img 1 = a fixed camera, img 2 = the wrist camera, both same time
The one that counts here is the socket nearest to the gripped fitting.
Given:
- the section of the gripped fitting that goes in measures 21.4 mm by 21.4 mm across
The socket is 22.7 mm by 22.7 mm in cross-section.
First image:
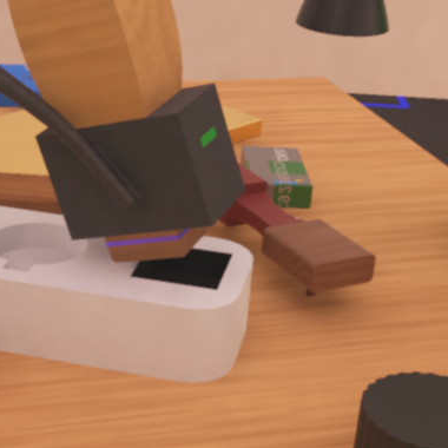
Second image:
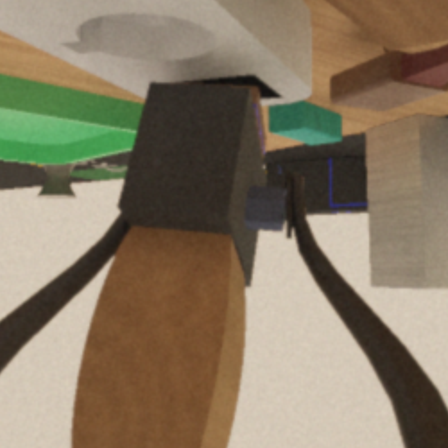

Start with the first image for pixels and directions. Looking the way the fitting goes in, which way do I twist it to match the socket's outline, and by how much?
Counterclockwise, 13°
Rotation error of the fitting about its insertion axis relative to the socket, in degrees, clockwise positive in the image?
+13
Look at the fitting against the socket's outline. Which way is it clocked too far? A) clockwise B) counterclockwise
A
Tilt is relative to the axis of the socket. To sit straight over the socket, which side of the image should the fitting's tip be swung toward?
Left
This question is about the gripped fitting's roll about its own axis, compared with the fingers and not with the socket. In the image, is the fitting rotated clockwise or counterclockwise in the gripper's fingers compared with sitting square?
counterclockwise
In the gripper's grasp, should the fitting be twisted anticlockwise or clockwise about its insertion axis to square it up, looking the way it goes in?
Clockwise
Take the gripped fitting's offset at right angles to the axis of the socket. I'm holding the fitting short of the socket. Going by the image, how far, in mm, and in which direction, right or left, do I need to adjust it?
4.6 mm, right
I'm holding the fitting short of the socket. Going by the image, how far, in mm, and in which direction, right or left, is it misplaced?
4.6 mm, left
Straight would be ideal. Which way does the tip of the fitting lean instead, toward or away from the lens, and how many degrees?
Toward the lens, 3°
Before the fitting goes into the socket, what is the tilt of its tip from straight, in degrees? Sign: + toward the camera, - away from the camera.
+3°
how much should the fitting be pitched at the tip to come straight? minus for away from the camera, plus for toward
-3°
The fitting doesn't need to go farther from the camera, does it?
No, it doesn't.
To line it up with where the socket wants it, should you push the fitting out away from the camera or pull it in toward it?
Pull in
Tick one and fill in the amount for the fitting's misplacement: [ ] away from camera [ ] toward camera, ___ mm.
Away from camera, 1.0 mm
